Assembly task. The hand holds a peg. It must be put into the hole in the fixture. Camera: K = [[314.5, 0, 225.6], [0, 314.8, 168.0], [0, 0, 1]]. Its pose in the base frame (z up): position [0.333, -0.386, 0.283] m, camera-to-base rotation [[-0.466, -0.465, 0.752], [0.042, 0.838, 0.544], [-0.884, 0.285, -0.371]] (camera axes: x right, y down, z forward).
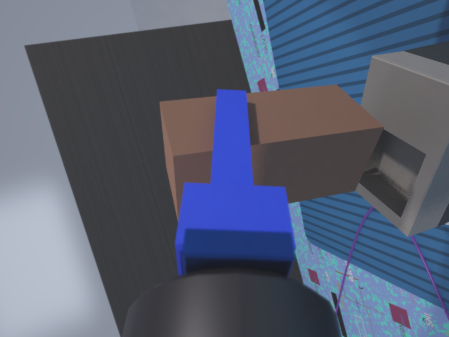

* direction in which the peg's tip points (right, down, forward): [0.96, -0.15, 0.24]
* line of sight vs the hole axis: 49 degrees
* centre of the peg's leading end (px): (345, 137)
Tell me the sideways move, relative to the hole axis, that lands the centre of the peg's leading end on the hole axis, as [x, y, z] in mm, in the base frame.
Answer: [-5.1, 20.6, 0.8]
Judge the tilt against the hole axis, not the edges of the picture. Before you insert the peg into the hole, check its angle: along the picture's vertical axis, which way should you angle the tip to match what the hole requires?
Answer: Up
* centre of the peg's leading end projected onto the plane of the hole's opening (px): (385, 128)
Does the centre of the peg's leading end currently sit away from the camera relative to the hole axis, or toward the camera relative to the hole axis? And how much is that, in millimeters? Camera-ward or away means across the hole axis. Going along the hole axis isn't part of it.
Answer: toward, 9 mm
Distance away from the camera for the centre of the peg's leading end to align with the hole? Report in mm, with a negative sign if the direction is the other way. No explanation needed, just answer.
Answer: +9
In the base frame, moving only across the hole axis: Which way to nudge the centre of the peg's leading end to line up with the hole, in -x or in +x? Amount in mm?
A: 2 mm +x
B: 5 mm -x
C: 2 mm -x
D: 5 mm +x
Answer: B
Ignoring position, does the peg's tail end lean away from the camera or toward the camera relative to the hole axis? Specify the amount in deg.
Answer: away, 2 degrees
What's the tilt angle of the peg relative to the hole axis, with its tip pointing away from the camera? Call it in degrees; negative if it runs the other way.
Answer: -2
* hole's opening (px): (383, 167)
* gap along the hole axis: 24 mm
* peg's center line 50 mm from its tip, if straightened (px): (253, 158)
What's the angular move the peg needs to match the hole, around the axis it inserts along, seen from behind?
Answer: 8 degrees counterclockwise
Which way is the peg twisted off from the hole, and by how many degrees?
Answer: Clockwise, 8°
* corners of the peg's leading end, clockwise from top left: (336, 84), (384, 126), (354, 191), (318, 145)
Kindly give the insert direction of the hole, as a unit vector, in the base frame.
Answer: [-0.14, 0.00, -0.99]
